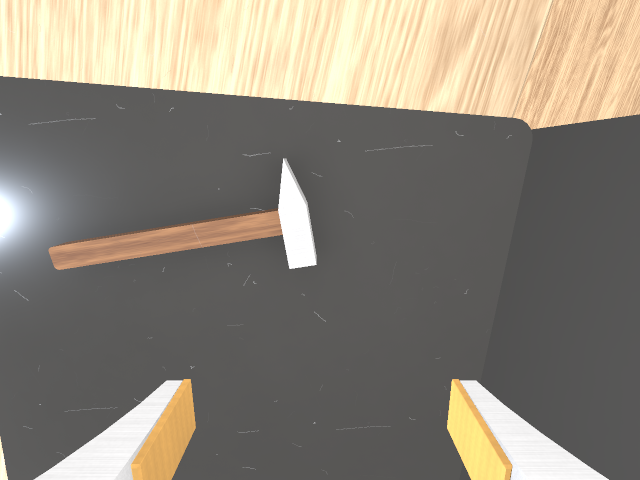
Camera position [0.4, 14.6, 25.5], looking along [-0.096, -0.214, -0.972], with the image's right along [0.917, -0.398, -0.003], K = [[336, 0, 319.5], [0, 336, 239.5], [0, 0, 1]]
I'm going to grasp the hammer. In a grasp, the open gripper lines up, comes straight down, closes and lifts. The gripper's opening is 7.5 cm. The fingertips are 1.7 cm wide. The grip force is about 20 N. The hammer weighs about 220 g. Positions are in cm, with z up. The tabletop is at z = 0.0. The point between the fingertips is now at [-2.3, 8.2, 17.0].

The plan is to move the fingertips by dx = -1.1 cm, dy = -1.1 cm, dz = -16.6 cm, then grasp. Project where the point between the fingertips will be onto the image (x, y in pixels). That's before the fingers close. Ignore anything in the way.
[313, 269]

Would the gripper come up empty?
Yes.

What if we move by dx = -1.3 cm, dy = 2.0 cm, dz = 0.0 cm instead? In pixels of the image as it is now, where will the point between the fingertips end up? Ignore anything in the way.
[250, 362]

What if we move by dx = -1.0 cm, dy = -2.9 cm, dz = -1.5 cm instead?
[327, 446]

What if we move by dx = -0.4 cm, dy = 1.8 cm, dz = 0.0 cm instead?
[283, 358]

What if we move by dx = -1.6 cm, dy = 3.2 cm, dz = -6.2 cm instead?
[260, 263]

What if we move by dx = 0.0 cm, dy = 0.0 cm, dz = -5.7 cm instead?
[320, 315]

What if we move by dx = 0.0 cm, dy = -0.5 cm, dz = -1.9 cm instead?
[327, 377]
